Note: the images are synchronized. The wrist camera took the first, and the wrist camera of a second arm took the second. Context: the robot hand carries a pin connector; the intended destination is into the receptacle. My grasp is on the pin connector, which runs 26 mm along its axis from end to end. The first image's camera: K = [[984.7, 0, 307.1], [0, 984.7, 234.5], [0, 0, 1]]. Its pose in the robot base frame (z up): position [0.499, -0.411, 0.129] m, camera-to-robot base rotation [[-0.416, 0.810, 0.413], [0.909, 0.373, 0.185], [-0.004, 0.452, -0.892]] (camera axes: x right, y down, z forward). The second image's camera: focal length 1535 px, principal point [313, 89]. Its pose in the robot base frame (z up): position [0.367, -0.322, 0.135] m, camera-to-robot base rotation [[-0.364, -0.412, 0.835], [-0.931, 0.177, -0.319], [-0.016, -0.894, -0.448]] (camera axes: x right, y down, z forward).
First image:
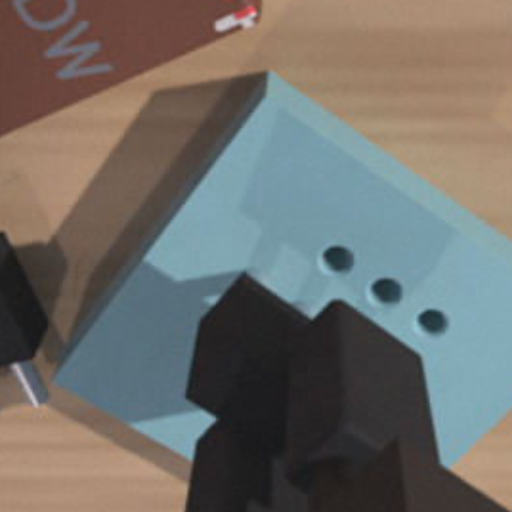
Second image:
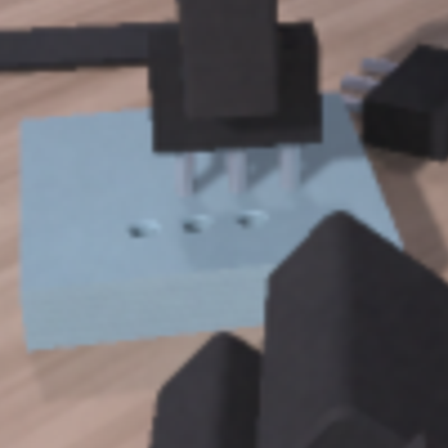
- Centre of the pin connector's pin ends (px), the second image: [238, 188]
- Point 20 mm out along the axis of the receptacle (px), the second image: [191, 103]
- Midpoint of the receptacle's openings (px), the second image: [198, 223]
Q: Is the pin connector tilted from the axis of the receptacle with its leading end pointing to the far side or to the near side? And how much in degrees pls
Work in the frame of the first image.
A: 0.0°
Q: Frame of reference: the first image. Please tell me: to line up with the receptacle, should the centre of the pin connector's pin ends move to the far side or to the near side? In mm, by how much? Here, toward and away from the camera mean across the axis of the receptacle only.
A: 2 mm to the near side
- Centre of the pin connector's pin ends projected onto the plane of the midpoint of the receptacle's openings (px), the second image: [238, 189]
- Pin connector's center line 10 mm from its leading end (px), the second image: [235, 131]
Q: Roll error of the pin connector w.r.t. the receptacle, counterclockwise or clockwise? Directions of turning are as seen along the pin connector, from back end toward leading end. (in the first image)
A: Clockwise
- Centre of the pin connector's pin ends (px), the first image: [301, 311]
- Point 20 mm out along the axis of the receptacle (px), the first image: [395, 381]
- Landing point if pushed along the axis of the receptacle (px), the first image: [301, 311]
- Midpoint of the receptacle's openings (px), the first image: [384, 292]
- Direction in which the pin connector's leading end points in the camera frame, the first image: [0.00, -0.45, 0.89]
